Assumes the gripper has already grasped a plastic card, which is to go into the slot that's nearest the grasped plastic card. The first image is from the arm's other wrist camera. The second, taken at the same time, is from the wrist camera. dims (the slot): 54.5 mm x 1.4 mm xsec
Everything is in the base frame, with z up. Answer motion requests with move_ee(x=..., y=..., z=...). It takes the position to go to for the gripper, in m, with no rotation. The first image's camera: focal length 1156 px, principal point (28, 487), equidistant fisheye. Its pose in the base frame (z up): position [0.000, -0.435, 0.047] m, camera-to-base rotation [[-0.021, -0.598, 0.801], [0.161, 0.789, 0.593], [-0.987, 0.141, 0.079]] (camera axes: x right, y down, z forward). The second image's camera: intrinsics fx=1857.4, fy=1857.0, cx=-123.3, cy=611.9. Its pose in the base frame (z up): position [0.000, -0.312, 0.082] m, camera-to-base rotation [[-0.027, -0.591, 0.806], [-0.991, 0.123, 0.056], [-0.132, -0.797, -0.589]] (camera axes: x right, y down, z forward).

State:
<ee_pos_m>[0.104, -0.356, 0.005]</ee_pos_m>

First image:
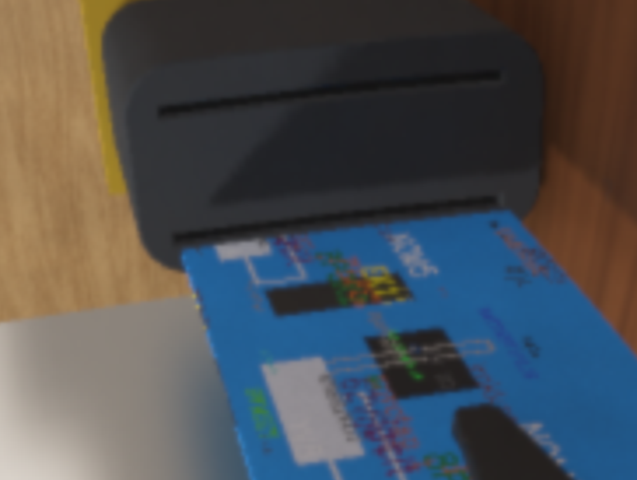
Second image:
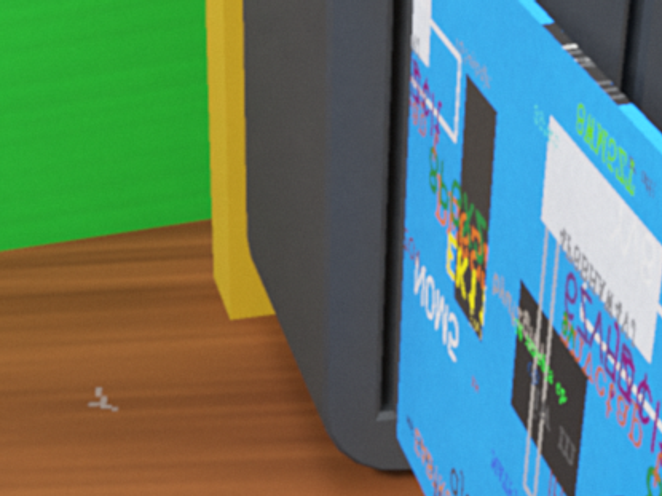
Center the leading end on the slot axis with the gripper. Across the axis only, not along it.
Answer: move_ee(x=0.104, y=-0.356, z=0.005)
